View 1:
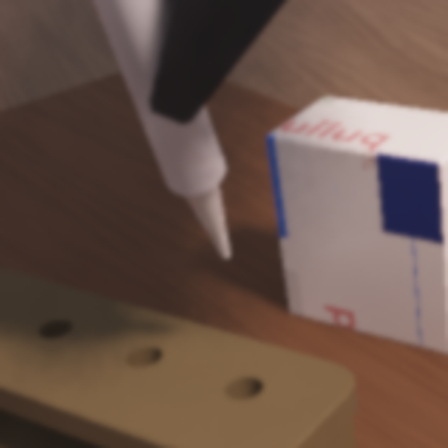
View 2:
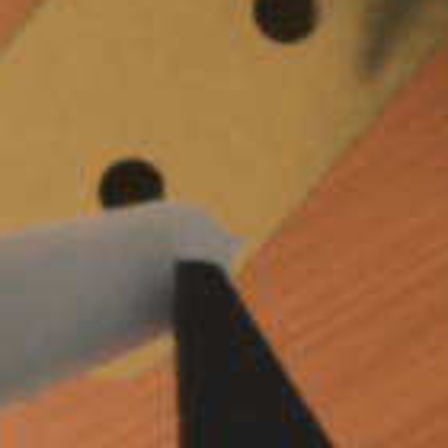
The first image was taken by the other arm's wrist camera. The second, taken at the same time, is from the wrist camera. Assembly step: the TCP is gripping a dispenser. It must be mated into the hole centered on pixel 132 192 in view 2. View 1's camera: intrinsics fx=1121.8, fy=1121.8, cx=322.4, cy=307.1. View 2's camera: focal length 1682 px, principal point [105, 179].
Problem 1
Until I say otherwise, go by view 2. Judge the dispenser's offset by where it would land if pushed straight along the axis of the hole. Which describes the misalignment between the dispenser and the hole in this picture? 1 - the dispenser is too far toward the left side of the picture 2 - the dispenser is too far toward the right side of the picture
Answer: 2

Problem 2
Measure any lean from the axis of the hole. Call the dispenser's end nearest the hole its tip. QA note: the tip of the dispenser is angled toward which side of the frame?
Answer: Right

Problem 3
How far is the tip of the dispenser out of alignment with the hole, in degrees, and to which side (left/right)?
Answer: 20 degrees, right

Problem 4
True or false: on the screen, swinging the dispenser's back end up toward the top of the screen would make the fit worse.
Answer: True

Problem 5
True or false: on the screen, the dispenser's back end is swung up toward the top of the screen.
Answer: True
